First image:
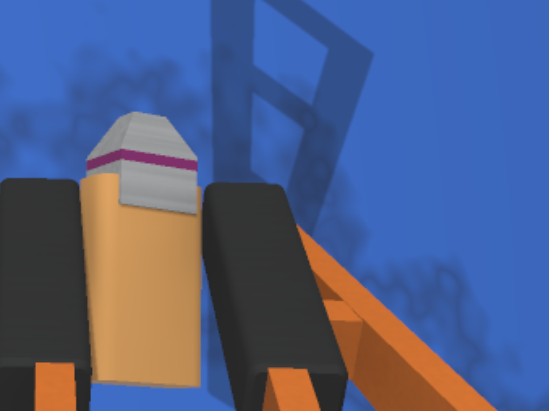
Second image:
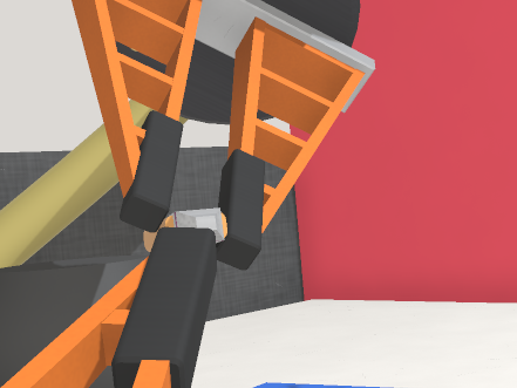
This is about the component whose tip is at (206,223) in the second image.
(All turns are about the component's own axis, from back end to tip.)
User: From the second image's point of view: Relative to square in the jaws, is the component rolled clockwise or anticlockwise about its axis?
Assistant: anticlockwise
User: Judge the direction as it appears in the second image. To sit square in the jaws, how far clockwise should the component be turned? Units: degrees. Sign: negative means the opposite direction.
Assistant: 28
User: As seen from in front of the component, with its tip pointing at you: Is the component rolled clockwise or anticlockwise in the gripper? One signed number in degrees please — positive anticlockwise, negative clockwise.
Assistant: 28
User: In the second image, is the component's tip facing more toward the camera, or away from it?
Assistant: toward
